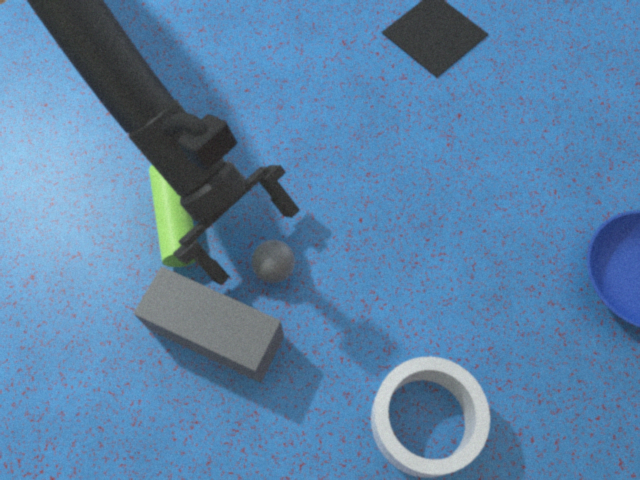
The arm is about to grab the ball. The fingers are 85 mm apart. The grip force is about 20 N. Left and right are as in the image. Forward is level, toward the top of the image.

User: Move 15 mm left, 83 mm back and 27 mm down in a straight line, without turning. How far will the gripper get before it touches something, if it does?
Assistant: About 13 mm
